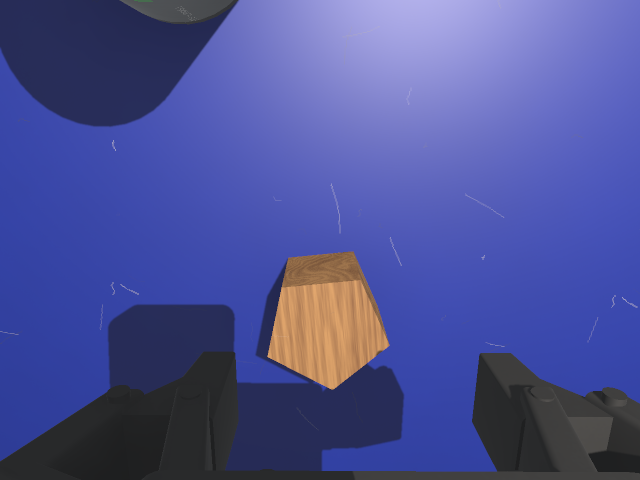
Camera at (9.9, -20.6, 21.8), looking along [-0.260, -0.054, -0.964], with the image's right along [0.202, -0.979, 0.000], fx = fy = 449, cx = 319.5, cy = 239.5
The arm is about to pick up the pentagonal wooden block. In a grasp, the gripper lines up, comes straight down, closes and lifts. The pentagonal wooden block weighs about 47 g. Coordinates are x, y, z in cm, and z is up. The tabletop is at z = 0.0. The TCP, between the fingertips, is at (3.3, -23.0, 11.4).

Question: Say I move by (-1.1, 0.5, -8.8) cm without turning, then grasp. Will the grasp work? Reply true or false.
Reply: true
